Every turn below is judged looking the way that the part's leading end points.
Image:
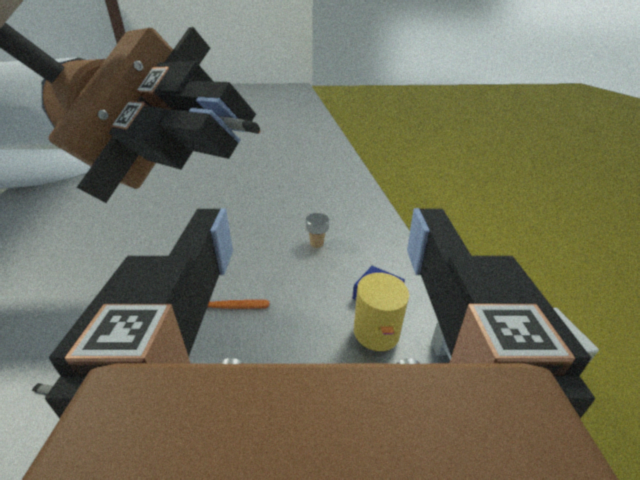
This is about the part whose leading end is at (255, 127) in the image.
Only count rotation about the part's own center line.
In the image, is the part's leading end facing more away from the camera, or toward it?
toward
